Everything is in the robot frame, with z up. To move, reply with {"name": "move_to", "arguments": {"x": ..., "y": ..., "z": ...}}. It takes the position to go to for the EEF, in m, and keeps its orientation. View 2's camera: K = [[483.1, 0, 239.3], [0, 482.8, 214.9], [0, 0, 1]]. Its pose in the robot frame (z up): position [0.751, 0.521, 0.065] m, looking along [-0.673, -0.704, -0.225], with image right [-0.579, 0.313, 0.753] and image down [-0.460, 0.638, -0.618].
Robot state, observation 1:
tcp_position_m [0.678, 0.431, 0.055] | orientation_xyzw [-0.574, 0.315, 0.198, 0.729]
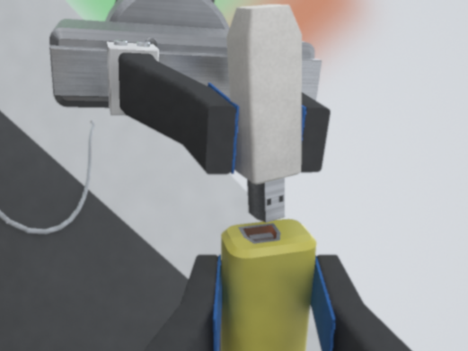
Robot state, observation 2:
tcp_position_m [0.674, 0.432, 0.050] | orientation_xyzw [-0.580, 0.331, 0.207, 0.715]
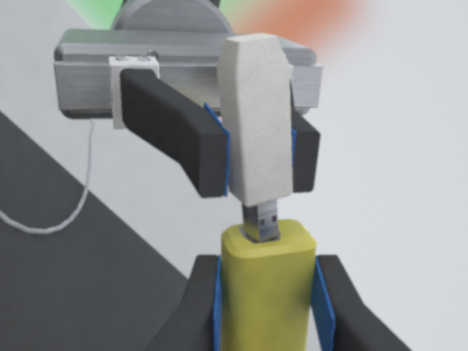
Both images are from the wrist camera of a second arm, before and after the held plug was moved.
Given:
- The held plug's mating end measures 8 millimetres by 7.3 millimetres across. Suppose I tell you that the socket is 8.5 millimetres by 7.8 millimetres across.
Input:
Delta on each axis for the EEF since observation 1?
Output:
[-0.004, 0.001, -0.005]
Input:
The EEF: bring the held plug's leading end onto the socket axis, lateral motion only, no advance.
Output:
{"name": "move_to", "arguments": {"x": 0.674, "y": 0.431, "z": 0.050}}
